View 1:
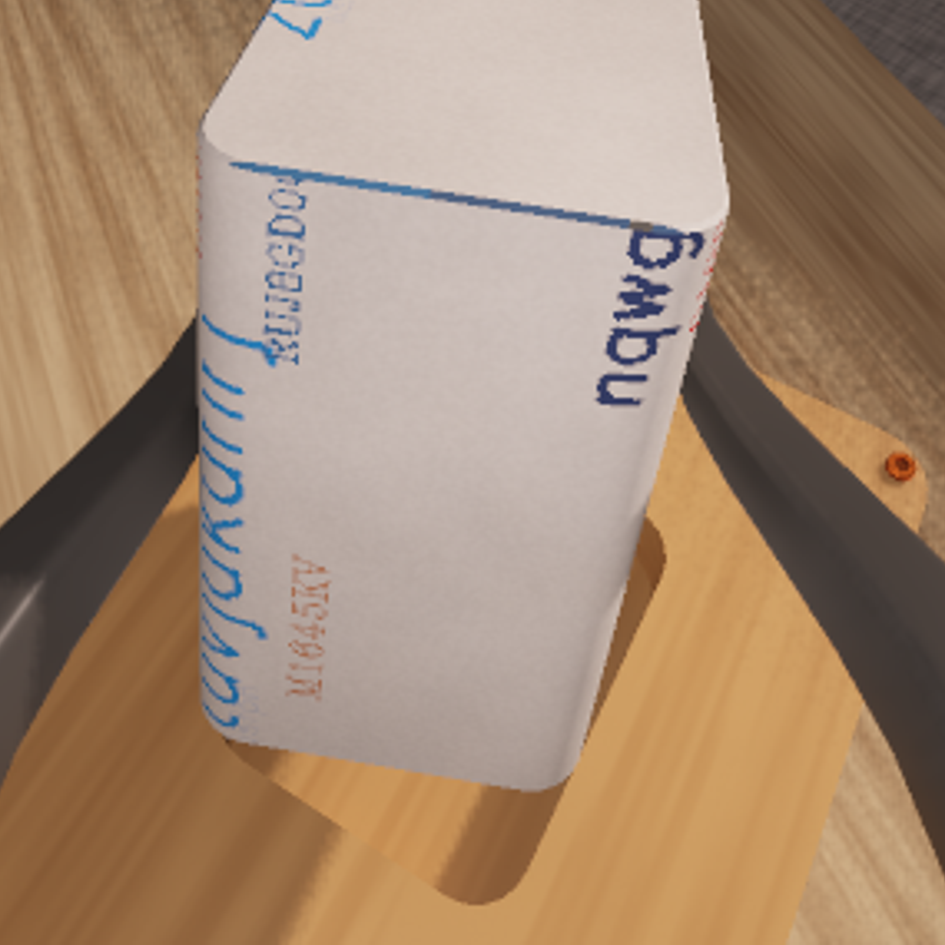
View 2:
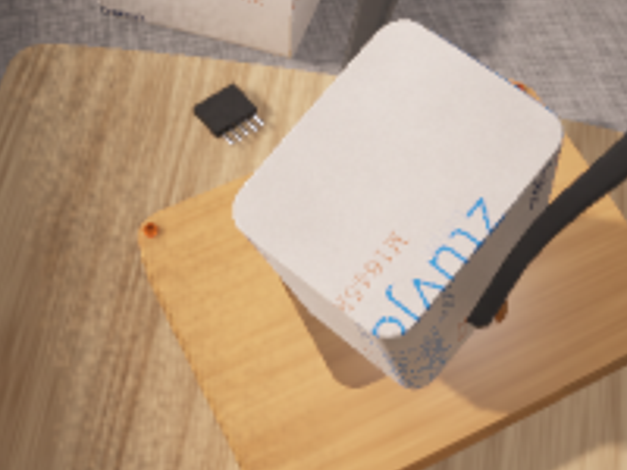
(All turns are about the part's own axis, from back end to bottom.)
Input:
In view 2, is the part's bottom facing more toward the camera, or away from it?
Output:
away
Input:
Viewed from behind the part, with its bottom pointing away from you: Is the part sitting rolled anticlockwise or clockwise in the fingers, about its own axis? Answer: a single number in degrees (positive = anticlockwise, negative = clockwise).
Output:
-6
